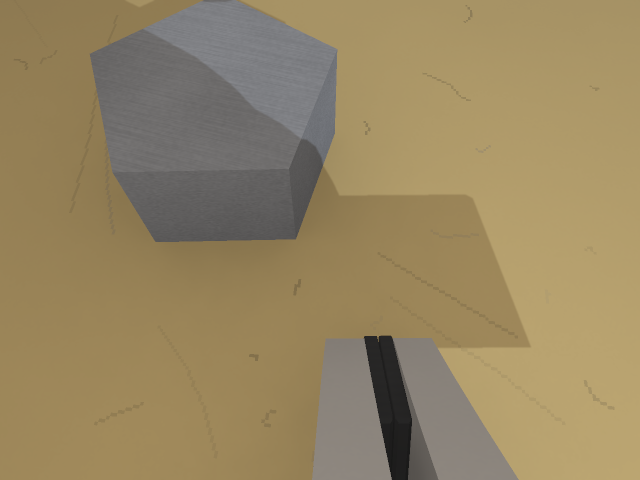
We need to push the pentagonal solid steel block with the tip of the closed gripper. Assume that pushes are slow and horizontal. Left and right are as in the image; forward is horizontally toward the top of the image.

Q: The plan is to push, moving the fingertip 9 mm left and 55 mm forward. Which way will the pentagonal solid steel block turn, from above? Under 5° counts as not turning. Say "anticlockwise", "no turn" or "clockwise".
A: anticlockwise

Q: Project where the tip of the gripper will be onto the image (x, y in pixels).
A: (325, 127)

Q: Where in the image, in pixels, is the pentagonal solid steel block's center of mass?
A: (222, 125)

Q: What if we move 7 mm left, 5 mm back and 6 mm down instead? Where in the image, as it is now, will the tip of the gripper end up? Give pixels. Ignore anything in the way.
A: (338, 397)

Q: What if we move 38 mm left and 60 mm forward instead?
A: (205, 110)
